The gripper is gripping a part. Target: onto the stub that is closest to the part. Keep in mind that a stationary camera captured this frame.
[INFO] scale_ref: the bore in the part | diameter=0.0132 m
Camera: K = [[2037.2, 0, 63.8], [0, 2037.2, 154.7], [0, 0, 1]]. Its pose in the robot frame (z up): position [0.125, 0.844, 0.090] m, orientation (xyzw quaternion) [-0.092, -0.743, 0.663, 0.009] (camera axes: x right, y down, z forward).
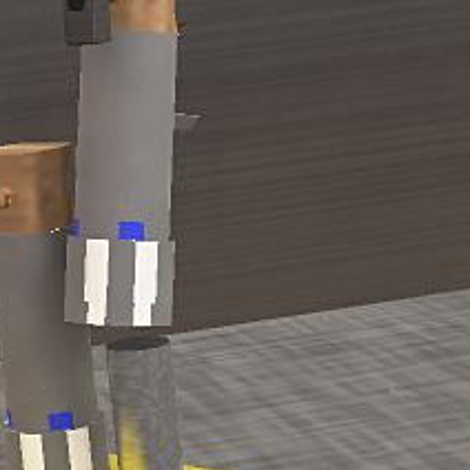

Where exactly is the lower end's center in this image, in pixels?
(117, 323)

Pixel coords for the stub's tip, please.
(137, 343)

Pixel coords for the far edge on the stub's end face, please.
(136, 336)

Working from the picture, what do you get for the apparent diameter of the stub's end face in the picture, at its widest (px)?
65

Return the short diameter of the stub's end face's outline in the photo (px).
14

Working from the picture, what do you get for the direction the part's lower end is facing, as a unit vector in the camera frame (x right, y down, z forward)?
[-0.04, 1.00, -0.01]

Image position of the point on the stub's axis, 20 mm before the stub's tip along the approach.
(127, 243)

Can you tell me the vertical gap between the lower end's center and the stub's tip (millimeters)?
4.0

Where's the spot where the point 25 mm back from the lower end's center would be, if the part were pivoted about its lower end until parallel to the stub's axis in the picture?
(104, 197)

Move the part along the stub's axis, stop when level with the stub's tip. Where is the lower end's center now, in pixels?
(119, 342)

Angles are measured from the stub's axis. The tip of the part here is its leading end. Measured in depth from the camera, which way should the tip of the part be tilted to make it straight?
Away from the camera

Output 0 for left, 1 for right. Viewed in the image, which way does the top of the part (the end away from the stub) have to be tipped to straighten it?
0

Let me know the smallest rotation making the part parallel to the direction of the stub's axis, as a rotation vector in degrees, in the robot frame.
[-6, 10, 0]

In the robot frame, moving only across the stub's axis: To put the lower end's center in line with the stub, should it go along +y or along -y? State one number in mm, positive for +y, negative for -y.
2.9

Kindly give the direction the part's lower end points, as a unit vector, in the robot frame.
[0.17, 0.10, -0.98]

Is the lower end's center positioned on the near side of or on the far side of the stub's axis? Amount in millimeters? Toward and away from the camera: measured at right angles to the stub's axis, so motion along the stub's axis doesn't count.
2.3 mm to the far side
